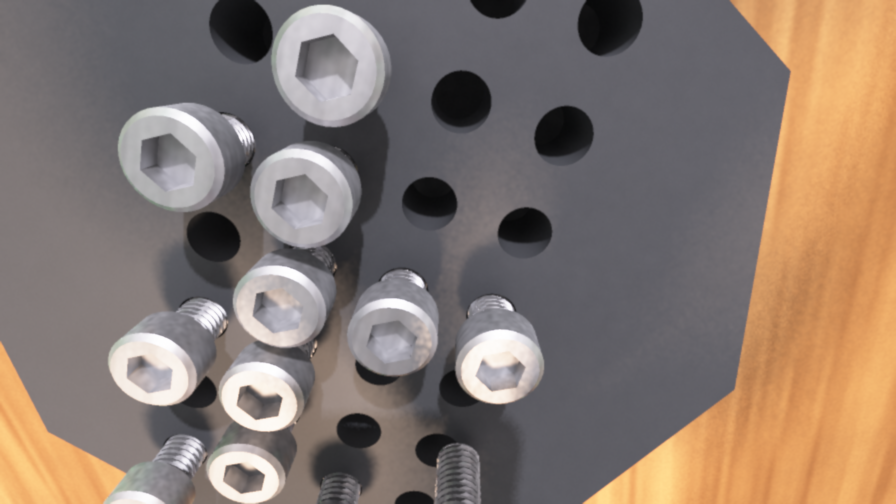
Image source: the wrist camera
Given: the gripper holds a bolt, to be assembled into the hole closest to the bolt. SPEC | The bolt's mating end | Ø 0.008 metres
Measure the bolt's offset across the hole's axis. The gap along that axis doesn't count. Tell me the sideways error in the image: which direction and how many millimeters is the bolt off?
Right, 4.0 mm

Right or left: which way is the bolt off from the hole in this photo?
It's off to the right.
